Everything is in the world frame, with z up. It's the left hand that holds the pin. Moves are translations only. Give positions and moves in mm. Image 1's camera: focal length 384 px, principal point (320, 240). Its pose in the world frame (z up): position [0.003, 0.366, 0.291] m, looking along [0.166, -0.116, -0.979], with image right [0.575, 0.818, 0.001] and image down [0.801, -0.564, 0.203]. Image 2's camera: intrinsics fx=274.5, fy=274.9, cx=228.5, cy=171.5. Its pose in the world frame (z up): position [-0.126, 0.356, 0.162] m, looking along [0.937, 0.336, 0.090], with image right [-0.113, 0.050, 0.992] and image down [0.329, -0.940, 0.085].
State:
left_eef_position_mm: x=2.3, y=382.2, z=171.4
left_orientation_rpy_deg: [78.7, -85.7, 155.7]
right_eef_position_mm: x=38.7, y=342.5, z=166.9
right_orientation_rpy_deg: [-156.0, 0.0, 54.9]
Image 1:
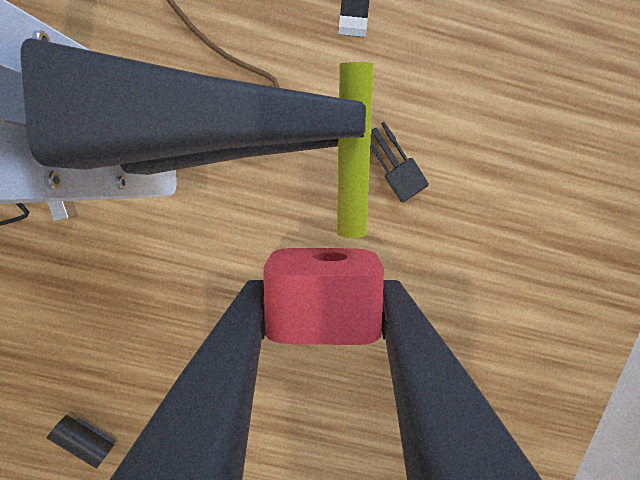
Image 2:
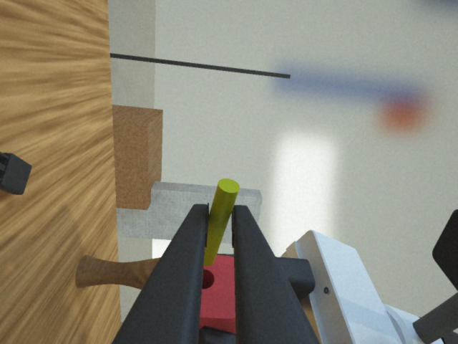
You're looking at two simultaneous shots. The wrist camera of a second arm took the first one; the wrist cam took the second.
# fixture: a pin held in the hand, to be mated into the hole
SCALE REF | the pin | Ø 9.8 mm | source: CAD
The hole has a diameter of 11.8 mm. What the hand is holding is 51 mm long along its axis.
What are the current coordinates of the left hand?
x=2.3, y=382.2, z=171.4
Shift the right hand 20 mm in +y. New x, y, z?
x=38.7, y=362.5, z=166.9
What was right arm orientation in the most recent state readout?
[-156.0, 0.0, 54.9]
